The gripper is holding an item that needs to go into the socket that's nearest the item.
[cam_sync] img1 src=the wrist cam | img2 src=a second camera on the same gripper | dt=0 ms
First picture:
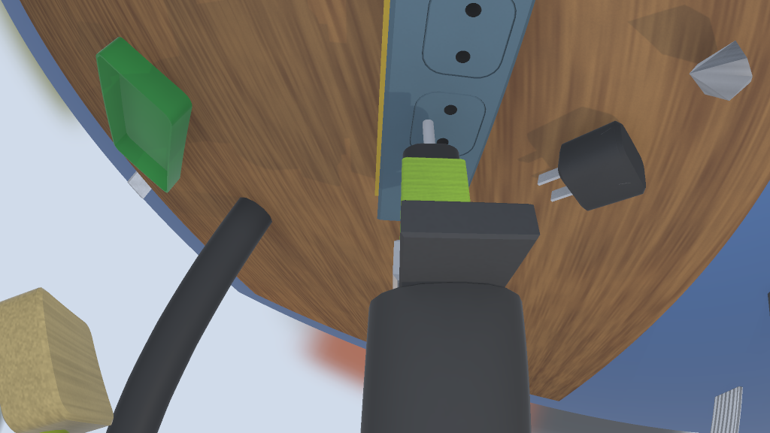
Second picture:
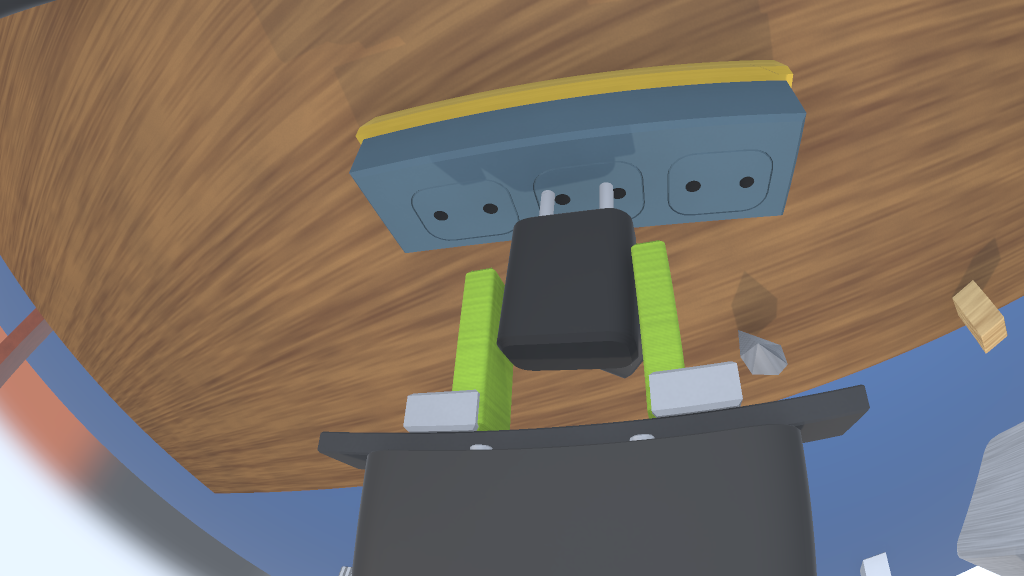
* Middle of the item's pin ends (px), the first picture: (426, 138)
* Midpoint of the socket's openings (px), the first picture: (446, 126)
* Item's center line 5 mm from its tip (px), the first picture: (427, 147)
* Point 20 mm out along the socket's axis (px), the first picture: (450, 162)
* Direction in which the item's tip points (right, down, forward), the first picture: [0.02, -0.87, 0.49]
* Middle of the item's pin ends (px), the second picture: (576, 189)
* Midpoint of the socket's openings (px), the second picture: (590, 196)
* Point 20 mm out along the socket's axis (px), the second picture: (592, 242)
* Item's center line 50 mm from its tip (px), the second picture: (569, 332)
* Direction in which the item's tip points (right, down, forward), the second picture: [0.12, -0.85, 0.51]
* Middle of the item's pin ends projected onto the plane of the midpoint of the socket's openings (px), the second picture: (576, 180)
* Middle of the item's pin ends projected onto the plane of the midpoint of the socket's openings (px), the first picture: (425, 130)
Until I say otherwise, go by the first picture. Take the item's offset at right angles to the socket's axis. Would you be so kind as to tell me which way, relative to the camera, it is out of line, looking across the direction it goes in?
Away from the camera
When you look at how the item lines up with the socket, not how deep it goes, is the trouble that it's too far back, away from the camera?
Yes
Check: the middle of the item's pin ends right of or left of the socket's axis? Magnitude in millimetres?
Left, 8.8 mm
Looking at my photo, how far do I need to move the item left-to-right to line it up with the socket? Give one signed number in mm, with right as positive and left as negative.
+8.8 mm
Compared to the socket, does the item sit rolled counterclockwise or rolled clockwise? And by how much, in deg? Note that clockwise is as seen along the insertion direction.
Counterclockwise, 4 degrees
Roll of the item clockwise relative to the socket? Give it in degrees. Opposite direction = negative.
-4
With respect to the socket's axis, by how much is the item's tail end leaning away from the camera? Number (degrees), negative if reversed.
+3
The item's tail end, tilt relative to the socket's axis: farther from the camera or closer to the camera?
Farther
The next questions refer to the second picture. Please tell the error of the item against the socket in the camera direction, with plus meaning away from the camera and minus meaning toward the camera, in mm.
-7.9 mm
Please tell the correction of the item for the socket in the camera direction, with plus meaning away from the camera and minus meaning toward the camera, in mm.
+7.9 mm
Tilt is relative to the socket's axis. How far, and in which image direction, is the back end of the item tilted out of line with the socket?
3° to the left
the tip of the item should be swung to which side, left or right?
left
